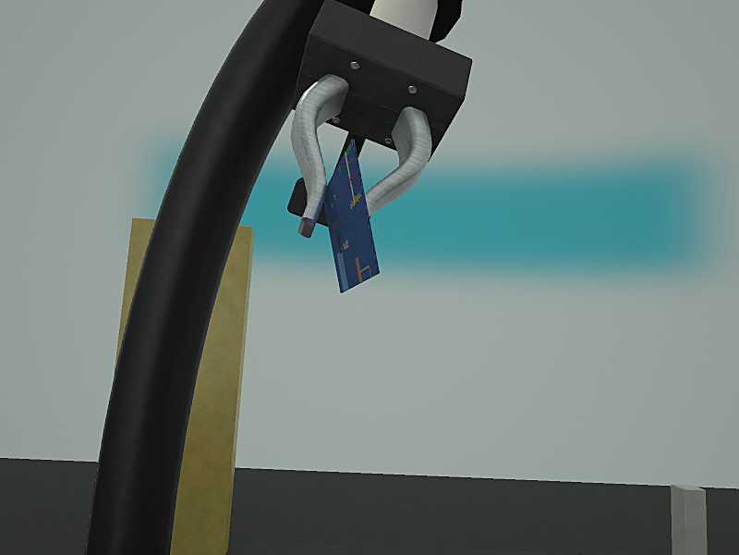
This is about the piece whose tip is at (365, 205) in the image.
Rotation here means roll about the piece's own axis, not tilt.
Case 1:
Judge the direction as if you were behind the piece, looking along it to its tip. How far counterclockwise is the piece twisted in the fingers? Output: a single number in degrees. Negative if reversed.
-29.9
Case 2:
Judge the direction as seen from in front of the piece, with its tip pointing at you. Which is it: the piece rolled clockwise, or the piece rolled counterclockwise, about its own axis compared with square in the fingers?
Counterclockwise
